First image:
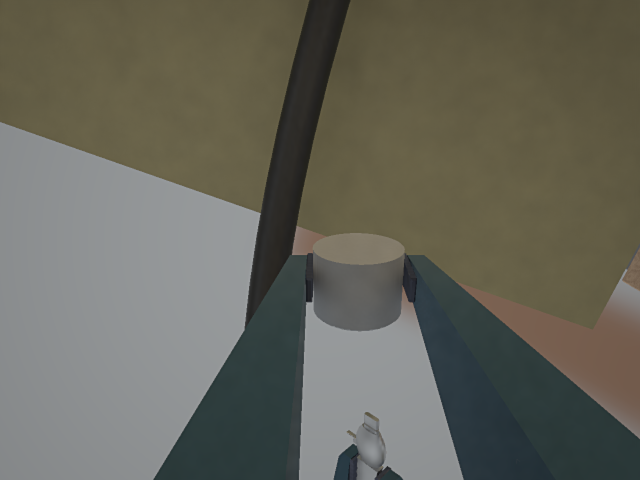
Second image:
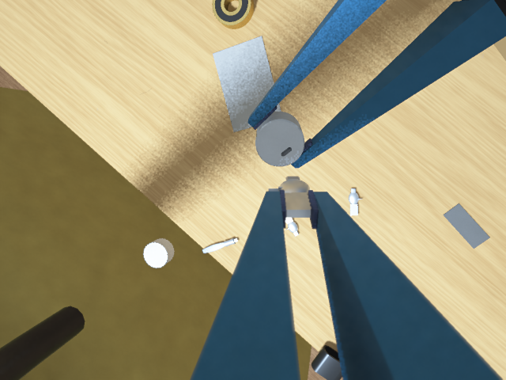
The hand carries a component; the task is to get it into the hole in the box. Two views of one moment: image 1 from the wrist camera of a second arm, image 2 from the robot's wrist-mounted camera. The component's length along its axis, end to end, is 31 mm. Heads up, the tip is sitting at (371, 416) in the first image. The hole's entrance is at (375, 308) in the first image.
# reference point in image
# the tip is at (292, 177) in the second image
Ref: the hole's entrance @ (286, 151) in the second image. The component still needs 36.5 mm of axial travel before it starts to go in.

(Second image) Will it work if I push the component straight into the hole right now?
No. Roll the component 38° anticlockwise, as seen from its back end. Shift the component 0.001 m to the left and 0.001 m away from the viewer. Then slide it straight in.
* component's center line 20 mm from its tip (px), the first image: (369, 467)
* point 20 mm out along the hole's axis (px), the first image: (372, 368)
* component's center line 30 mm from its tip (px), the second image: (298, 212)
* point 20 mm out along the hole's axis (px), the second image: (288, 165)
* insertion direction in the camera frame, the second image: [0.04, -0.41, 0.91]
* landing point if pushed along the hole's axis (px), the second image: (288, 150)
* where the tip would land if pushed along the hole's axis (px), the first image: (375, 310)
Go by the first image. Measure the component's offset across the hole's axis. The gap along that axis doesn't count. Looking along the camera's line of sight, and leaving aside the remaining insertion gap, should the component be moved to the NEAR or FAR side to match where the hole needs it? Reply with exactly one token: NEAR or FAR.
FAR
